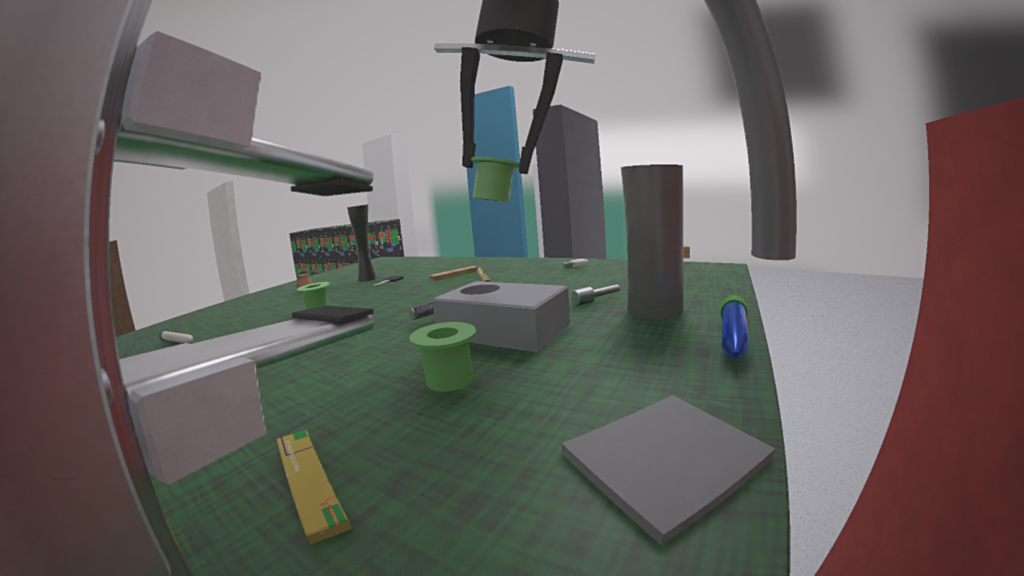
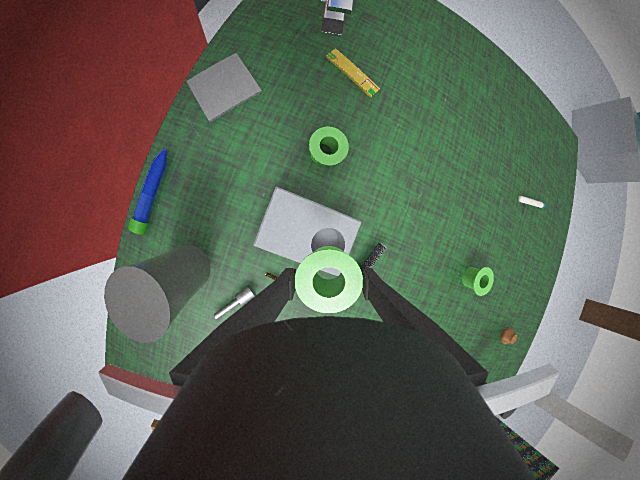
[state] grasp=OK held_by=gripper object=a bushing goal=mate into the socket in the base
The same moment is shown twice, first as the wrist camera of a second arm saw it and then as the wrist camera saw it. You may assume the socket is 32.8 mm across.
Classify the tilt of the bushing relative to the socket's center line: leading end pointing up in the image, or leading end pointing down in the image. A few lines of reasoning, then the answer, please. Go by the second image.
Leading end at [328, 266]
30 mm back along its center line: [328, 282]
If it were straight, that would be at [339, 277]
The difference has a component of 4.7 px down in the image
At about 1.71 px/mm, that's 4.7 / 1.71 = 2.7 mm
Its back end leans asin(2.7 / 30) = 5° that way, so its leading end points up in the image
Final answer: Up
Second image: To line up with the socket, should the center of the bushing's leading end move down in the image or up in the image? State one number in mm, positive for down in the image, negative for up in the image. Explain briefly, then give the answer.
Leading end at [328, 266], socket at [328, 245]
Gap along the axis ≈ 69.7 mm
Pushed straight in, it lands at [313, 251]
Its miss has a component of 5.5 px down in the image
Scale that way ≈ 1.06 px/mm
Offset = 5.5 / 1.06 = 5.2 mm
Final answer: -5.2
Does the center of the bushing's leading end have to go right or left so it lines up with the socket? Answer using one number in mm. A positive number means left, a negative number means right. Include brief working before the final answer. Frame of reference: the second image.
Leading end at [328, 266], socket at [328, 245]
Gap along the axis ≈ 69.7 mm
Pushed straight in, it lands at [313, 251]
Its miss has a component of 15.1 px left
Scale that way ≈ 1.05 px/mm
Offset = 15.1 / 1.05 = 14.4 mm
Final answer: -14.4
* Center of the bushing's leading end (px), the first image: [490, 199]
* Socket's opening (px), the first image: [480, 289]
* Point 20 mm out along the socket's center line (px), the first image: [477, 264]
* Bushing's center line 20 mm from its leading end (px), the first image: [494, 174]
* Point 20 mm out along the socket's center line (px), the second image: [333, 248]
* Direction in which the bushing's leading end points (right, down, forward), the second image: [0.00, -0.16, 0.99]
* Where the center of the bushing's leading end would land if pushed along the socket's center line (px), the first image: [498, 286]
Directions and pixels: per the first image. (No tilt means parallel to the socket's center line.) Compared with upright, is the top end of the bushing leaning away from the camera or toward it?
away
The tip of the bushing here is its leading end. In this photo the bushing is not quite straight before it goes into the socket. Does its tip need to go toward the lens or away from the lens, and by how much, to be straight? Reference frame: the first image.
Away from the lens, 3°
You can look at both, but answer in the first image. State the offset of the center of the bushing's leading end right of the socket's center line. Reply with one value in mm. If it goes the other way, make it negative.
15.2
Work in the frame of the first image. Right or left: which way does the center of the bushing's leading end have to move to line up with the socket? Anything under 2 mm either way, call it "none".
Left
